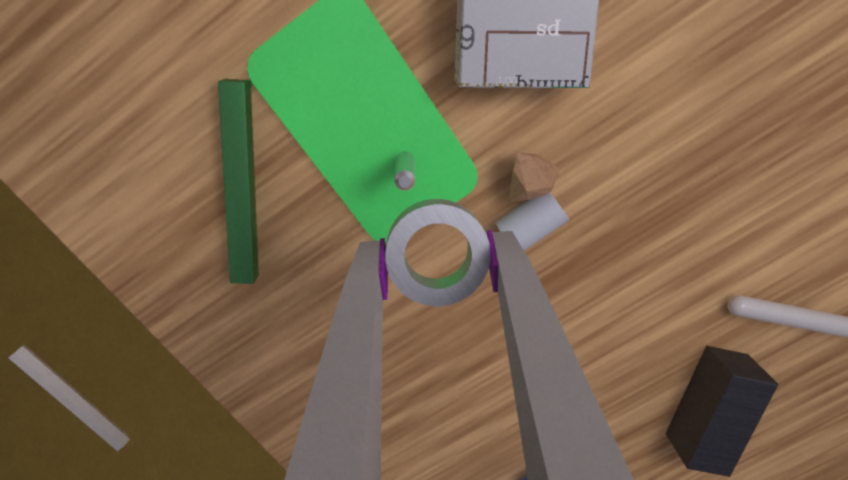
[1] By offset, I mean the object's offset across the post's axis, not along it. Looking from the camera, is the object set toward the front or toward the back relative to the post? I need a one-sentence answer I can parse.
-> It is set toward the back.
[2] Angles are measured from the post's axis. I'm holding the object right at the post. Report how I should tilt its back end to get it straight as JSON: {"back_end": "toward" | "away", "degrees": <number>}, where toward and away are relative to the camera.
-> {"back_end": "away", "degrees": 7}
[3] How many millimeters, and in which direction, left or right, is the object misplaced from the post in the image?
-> 9 mm, right
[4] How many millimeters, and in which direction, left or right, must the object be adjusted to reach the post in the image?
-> 9 mm, left
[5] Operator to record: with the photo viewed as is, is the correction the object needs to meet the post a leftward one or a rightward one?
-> Leftward
